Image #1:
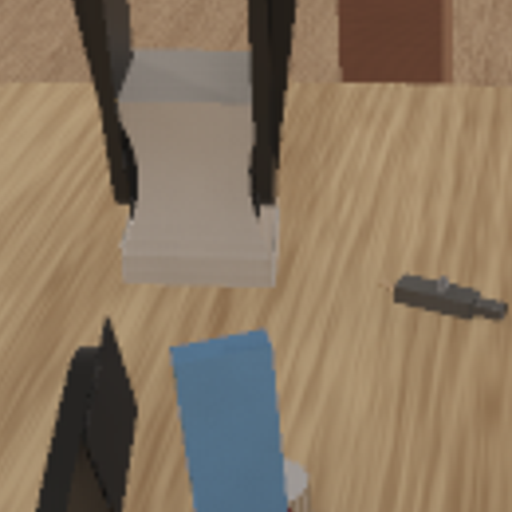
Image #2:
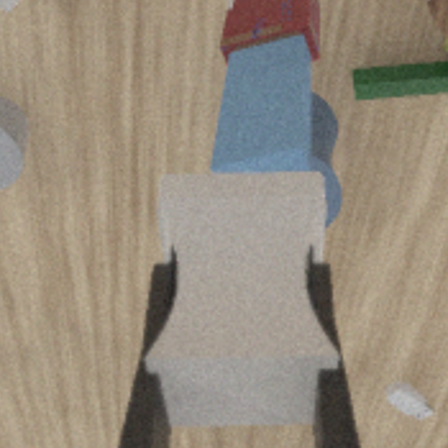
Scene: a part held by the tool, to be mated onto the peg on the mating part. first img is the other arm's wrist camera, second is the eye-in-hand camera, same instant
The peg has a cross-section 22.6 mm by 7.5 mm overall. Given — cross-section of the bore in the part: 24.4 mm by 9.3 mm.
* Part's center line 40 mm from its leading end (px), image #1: x=196, y=104
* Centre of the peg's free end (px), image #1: x=220, y=346
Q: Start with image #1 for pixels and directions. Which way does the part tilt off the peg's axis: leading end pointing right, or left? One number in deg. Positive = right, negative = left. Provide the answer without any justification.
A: -3
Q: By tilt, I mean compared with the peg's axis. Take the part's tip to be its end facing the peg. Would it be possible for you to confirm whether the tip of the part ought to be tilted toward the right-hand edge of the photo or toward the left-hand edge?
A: It ought to be tilted toward the right-hand edge.
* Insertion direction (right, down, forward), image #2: [0.04, -0.73, 0.69]
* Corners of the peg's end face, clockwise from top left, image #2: x=210, y=167, x=301, y=146, x=310, y=171, x=220, y=191
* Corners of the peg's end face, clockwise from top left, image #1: x=169, y=347, x=265, y=328, x=272, y=345, x=175, y=365
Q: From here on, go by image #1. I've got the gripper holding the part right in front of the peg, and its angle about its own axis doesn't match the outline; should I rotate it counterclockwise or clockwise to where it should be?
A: Rotate it 18° counterclockwise.
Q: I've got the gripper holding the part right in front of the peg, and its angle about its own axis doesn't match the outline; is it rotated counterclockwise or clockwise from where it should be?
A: It's rotated 18° clockwise from where it should be.
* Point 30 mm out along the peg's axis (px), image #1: x=207, y=231
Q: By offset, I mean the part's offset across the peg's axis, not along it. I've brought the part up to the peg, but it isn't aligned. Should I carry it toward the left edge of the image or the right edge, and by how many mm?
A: The right edge, 1.8 mm
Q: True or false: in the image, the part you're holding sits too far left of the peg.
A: True
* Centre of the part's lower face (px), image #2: x=242, y=203
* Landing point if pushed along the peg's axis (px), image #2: x=248, y=150
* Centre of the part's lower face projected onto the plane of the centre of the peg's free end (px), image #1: x=211, y=333
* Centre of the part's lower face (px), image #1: x=203, y=261
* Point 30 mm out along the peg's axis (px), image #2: x=252, y=257
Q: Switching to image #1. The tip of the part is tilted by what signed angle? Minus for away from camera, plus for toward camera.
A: -6°
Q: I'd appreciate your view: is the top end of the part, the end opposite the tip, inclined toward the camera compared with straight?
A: Yes
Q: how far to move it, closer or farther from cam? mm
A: closer, 5.8 mm
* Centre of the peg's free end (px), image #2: x=260, y=169
